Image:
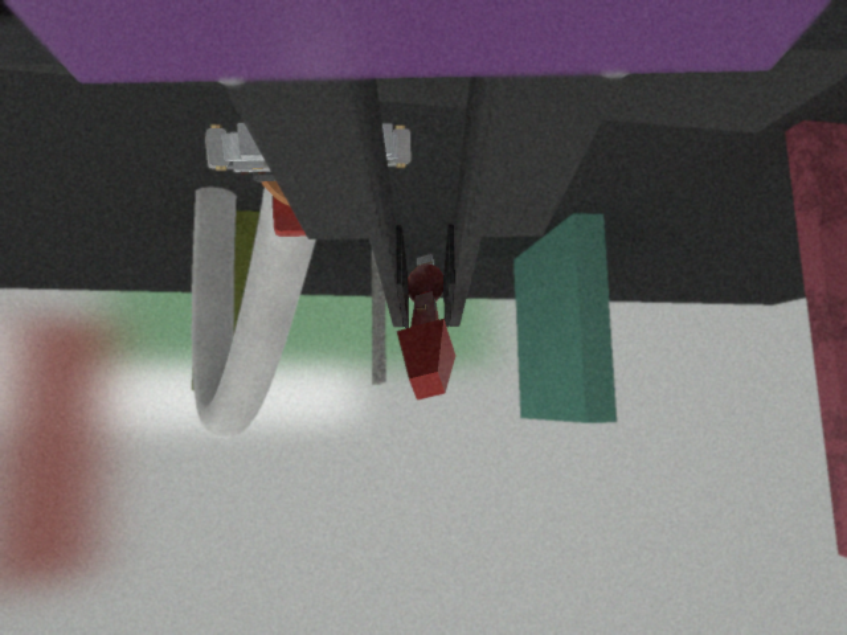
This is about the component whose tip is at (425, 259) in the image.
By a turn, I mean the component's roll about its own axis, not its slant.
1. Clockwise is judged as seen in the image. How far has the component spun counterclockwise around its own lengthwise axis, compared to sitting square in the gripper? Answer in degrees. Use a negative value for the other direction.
16

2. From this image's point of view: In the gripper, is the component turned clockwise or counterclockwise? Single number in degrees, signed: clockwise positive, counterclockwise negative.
-16
